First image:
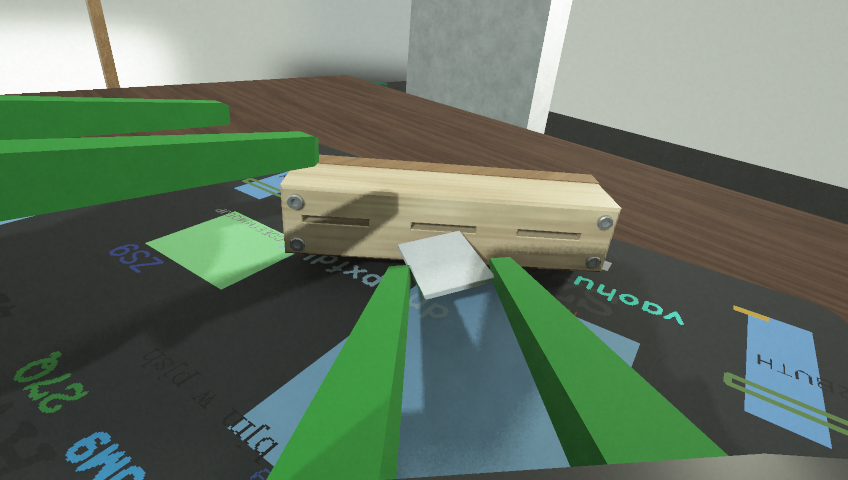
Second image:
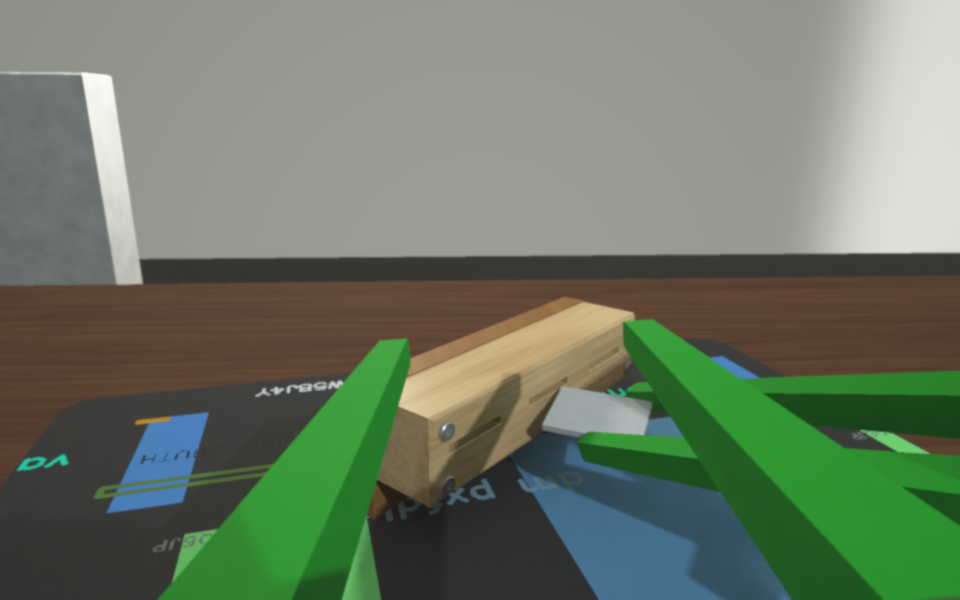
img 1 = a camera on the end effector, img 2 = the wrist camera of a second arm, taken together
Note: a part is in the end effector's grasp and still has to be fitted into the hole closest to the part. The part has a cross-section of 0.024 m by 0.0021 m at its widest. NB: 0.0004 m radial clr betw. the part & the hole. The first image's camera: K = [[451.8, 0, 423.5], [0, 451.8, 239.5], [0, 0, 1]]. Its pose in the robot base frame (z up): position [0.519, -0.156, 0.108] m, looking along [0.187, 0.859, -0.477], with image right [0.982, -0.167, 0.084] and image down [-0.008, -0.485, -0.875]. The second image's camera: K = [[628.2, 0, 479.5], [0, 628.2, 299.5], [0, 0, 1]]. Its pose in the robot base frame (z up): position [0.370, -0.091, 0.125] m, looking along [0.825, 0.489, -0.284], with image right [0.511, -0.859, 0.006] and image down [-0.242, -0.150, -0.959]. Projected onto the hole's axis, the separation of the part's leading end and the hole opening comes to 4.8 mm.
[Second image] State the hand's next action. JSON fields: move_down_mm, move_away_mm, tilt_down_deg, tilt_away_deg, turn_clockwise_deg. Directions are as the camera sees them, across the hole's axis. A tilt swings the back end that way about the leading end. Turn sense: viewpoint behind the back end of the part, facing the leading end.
{"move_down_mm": -5.1, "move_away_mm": 3.5, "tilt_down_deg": 8, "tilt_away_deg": -14, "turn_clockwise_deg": 9}
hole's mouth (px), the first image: (443, 228)
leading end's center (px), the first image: (429, 239)
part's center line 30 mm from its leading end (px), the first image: (458, 285)
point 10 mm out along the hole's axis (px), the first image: (445, 240)
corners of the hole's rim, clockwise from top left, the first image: (411, 222), (476, 227), (475, 233), (410, 229)
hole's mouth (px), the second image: (549, 390)
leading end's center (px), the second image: (552, 407)
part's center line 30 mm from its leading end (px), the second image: (640, 423)
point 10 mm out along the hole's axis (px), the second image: (574, 398)
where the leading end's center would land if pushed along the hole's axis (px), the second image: (540, 403)
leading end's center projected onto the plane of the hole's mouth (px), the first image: (428, 233)
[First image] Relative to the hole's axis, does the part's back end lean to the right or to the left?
right
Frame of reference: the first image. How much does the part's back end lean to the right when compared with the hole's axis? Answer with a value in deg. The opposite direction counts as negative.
16
